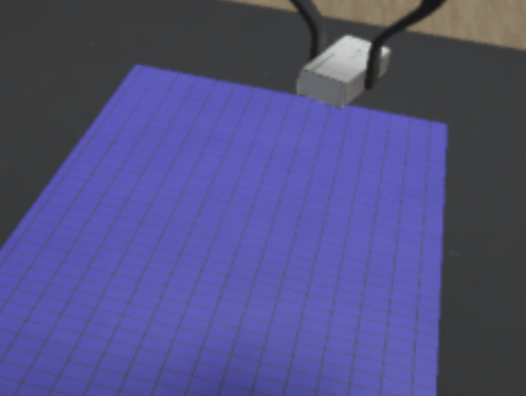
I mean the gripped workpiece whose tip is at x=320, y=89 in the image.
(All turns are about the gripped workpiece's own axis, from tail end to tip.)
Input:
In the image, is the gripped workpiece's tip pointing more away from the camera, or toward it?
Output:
Toward
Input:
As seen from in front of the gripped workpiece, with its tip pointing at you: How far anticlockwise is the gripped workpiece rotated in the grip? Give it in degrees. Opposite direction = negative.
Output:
-4
